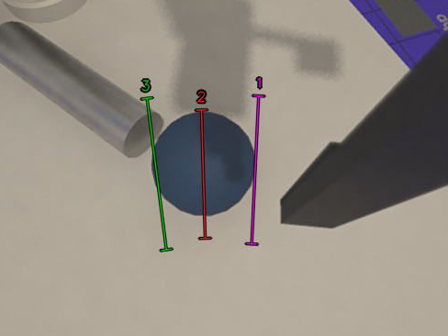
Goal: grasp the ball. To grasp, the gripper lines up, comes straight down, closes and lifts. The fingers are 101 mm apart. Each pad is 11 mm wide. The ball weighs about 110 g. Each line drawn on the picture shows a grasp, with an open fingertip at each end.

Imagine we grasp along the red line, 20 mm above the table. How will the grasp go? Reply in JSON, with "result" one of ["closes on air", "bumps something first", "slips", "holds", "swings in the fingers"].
{"result": "holds"}
